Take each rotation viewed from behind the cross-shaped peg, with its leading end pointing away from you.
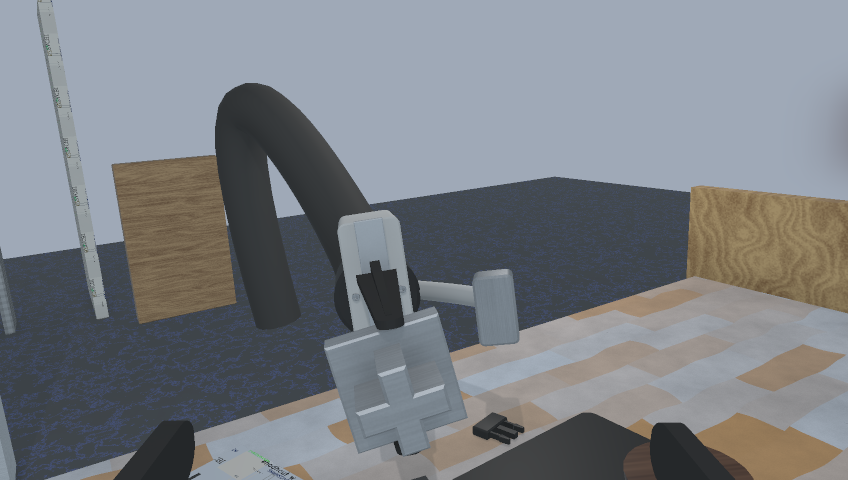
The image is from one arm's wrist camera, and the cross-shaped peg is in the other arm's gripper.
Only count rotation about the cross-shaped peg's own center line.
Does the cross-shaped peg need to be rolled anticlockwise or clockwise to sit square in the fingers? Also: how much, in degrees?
8° anticlockwise
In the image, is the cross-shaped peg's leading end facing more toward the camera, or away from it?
toward
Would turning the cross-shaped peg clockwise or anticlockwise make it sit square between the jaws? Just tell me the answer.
anticlockwise
